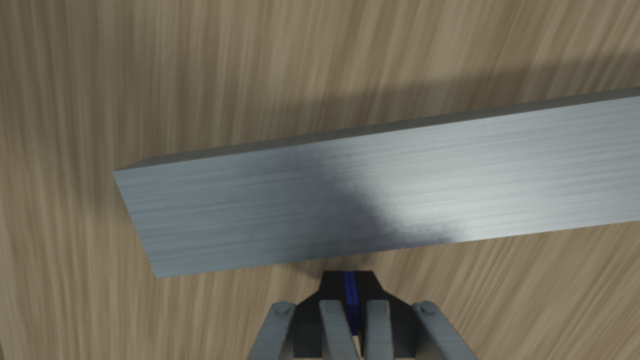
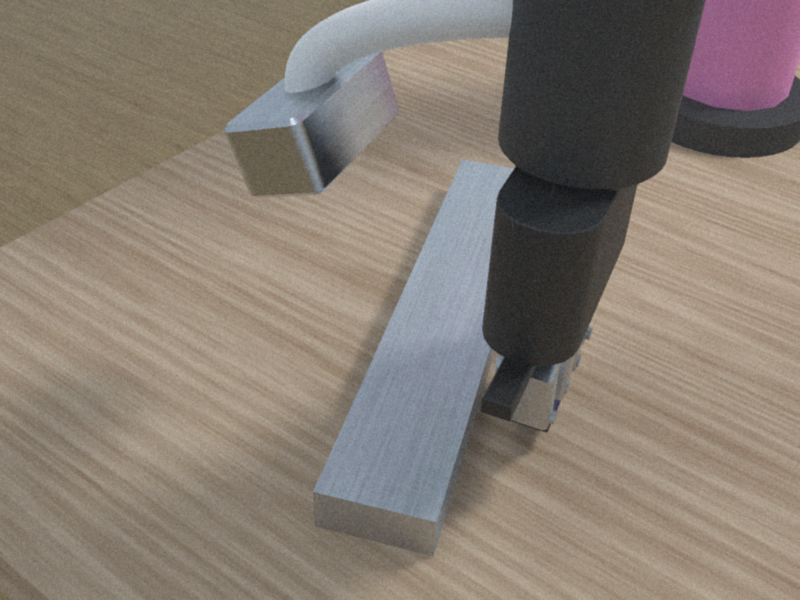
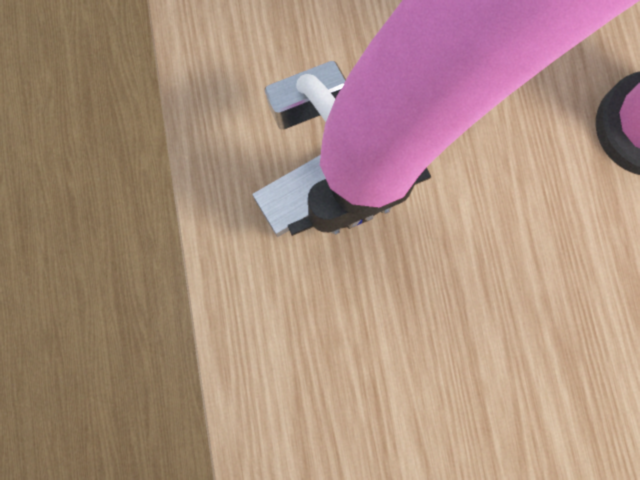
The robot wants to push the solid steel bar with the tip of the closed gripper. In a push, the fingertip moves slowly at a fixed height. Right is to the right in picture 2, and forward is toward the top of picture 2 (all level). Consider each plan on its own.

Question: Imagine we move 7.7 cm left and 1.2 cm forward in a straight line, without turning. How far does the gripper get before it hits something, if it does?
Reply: About 1.2 cm

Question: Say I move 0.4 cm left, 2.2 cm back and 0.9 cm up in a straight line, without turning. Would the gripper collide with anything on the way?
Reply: No.

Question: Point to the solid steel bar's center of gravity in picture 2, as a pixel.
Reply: (450, 316)

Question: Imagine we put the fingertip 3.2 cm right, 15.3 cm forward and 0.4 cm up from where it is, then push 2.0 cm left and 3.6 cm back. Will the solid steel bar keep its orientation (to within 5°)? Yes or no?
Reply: Yes

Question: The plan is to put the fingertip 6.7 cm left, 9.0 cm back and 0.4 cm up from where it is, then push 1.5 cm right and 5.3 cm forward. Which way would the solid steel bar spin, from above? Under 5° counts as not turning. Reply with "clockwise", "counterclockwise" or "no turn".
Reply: no turn

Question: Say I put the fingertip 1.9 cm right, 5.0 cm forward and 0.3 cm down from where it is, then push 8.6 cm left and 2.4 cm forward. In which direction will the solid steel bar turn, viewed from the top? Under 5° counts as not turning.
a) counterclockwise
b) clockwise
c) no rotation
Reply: a

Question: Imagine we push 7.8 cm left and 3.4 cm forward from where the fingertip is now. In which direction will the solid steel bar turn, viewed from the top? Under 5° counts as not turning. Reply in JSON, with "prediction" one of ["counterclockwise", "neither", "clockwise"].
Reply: {"prediction": "clockwise"}

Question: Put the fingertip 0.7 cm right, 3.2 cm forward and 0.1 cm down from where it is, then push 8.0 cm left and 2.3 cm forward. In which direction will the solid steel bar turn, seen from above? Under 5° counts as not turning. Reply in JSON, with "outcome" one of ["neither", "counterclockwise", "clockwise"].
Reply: {"outcome": "clockwise"}

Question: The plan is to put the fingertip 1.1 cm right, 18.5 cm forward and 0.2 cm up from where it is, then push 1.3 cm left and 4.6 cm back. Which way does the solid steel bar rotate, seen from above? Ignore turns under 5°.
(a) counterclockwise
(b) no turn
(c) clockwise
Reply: b

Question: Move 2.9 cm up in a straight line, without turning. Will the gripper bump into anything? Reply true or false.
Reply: false
